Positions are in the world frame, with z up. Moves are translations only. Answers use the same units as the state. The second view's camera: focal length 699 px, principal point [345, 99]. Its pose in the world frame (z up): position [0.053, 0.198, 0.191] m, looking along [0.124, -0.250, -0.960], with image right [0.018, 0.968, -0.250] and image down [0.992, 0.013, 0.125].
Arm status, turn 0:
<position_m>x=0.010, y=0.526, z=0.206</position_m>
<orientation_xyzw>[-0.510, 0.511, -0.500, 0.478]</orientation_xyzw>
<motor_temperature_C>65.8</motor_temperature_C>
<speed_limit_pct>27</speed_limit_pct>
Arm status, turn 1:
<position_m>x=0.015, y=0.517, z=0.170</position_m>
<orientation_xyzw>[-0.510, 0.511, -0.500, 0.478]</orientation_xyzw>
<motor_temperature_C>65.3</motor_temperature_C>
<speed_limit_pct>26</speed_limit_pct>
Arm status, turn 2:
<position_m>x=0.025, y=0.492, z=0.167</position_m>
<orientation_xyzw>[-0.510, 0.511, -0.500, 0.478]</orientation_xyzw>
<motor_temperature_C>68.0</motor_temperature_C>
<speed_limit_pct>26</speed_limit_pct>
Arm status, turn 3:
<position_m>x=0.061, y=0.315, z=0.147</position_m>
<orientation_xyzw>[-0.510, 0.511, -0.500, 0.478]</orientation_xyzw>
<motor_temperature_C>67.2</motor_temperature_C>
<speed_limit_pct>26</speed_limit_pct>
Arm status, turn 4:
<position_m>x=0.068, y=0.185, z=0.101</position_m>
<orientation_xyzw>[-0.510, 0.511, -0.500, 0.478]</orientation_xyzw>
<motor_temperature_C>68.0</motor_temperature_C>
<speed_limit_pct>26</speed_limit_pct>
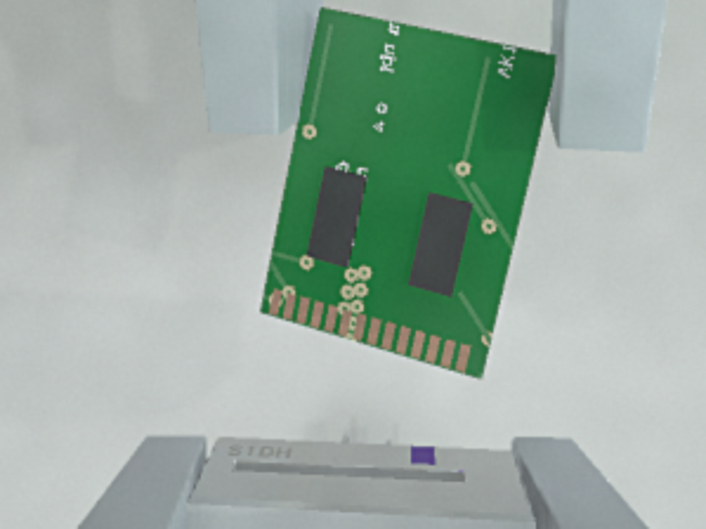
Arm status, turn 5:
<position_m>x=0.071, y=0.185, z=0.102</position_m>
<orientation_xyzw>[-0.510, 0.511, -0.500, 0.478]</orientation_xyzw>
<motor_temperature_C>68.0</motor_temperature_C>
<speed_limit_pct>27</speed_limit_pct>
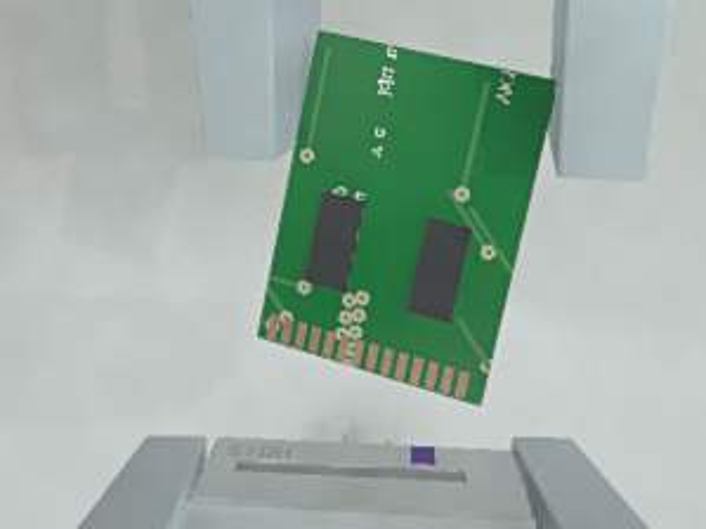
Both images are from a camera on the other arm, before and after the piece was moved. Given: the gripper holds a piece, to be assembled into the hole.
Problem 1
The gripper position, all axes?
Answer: x=0.071, y=0.185, z=0.102
